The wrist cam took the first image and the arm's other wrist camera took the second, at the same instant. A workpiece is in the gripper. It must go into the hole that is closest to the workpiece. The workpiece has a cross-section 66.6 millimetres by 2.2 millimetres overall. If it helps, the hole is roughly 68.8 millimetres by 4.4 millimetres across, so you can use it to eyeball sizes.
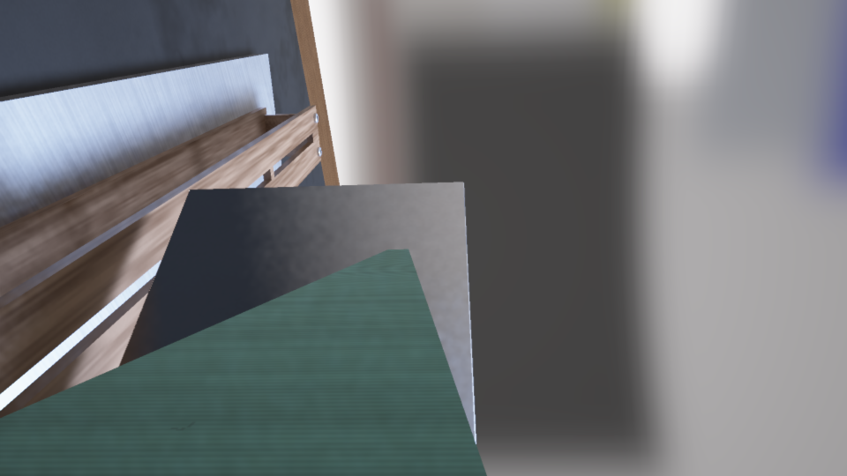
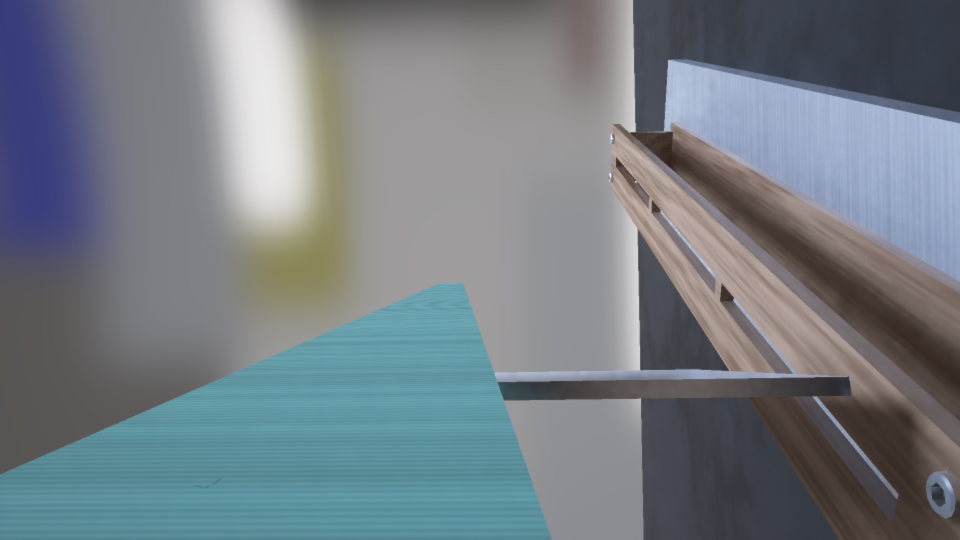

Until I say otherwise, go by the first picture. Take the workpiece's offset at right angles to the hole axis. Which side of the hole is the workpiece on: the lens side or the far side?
the lens side

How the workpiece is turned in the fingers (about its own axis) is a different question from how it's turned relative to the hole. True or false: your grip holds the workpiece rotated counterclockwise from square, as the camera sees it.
True

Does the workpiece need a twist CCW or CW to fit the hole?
It needs a 28.2° twist CW.

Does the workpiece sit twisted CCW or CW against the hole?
It sits twisted 28.2° CCW.
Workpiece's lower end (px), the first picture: [142, 314]
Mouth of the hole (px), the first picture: [117, 308]
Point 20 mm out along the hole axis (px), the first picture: [217, 306]
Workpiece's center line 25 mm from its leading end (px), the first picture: [271, 311]
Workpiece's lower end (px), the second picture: [750, 378]
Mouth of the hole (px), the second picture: [782, 369]
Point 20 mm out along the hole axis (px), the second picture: [663, 371]
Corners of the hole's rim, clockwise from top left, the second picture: [721, 282], [898, 494], [891, 523], [719, 301]
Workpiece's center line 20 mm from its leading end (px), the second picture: [628, 380]
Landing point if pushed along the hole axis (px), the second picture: [789, 378]
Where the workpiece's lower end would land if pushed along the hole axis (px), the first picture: [110, 314]

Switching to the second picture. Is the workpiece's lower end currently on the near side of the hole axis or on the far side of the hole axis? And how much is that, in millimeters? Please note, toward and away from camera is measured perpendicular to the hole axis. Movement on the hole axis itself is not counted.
2.4 mm to the near side

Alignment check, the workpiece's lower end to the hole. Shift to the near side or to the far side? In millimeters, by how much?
2.4 mm to the far side
